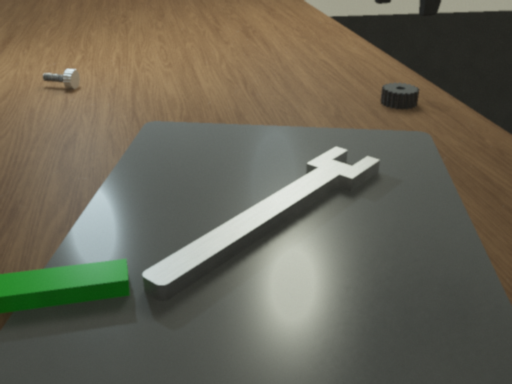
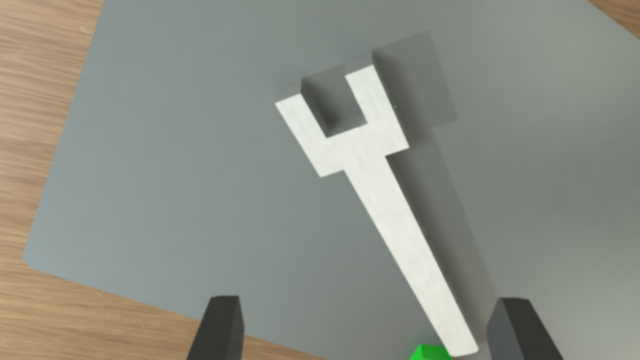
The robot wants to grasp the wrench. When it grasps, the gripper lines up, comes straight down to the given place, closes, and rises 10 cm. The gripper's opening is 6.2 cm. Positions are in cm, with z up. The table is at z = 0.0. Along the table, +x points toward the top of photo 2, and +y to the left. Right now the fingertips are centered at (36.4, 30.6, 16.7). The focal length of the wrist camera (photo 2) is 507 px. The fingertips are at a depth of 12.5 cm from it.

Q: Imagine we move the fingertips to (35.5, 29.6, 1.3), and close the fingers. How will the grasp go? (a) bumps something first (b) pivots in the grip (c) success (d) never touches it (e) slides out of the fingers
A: d

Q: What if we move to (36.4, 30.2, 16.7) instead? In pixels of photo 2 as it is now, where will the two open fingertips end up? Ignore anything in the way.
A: (258, 310) and (508, 312)

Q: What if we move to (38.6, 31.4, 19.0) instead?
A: (169, 352) and (506, 354)

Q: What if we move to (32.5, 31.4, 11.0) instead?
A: (250, 238) and (413, 239)

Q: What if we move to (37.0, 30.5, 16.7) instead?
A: (245, 297) and (504, 298)

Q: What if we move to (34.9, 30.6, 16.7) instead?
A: (247, 340) and (480, 342)
